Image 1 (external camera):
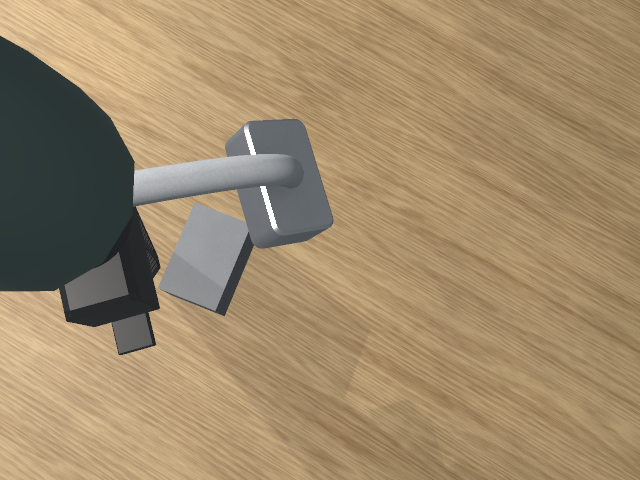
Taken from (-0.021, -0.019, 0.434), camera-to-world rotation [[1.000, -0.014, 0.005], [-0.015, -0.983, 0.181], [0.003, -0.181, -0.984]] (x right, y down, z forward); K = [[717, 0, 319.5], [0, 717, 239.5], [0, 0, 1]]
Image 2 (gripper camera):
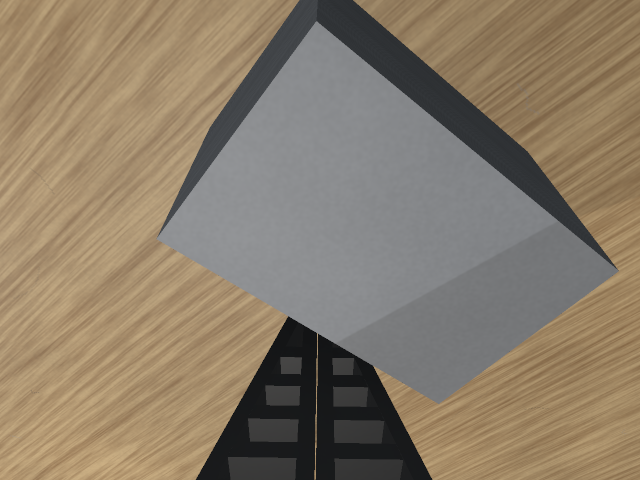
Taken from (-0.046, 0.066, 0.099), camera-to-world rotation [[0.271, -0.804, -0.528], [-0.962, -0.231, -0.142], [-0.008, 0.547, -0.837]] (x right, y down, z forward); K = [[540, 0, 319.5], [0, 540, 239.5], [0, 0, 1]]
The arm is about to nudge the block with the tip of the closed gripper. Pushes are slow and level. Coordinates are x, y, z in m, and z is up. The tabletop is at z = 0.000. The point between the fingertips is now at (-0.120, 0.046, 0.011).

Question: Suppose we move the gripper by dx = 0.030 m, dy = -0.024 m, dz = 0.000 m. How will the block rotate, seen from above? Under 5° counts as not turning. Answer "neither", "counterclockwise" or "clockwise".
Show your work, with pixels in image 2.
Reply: The push goes from (317, 316) to (482, 230).
In image 2, it goes mostly right.
The center of mass is at (378, 186). Projected to the push's height, it's at (375, 164).
The push's line passes below the center of mass.
Pushing right, below the center of mass, turns it counterclockwise.
Answer: counterclockwise
